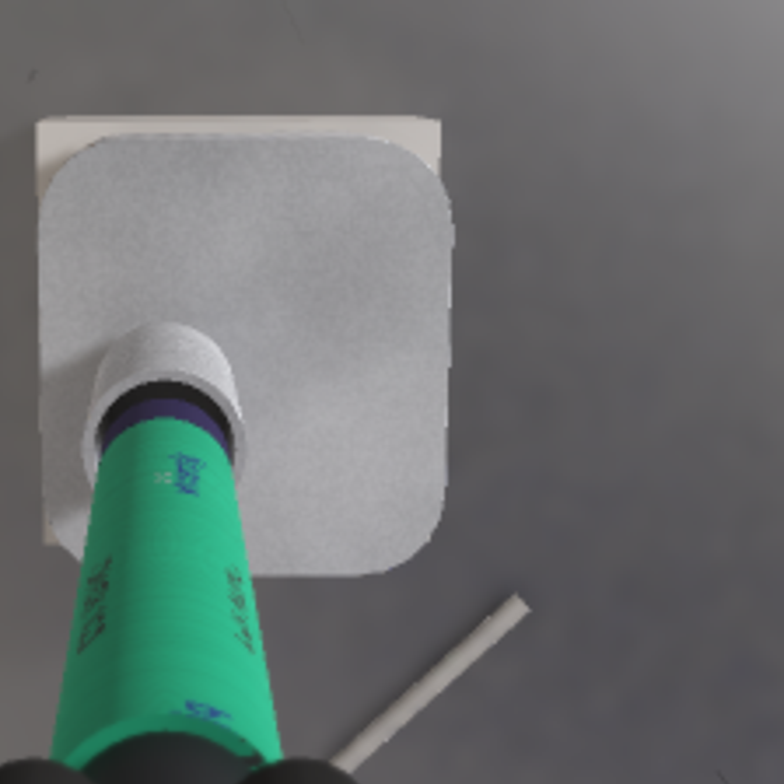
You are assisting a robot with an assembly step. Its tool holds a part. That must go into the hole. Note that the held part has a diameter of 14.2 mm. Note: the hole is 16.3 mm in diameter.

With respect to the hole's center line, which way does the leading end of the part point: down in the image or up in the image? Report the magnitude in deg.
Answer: 0°
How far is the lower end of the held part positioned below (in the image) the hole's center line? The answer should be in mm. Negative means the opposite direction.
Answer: -0.8
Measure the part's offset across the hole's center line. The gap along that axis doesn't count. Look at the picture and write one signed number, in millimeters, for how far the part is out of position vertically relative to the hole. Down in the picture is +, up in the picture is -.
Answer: -0.8 mm
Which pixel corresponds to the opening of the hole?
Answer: [164, 450]
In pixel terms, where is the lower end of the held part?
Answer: [164, 460]
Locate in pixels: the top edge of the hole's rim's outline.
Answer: [164, 380]
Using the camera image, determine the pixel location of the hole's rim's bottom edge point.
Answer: [164, 519]
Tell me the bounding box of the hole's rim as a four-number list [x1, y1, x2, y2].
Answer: [94, 380, 234, 518]
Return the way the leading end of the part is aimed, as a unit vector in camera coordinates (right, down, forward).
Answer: [-0.01, -0.22, 0.98]
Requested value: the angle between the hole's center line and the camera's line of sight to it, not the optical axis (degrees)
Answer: 12°
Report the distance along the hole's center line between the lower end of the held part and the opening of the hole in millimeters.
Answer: Unclear from nearly end-on: probably 0 to 14 mm. A side view would settle it.
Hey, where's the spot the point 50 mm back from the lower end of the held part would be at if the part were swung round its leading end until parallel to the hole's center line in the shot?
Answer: [164, 583]
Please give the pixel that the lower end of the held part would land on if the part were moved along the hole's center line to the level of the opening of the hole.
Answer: [164, 443]
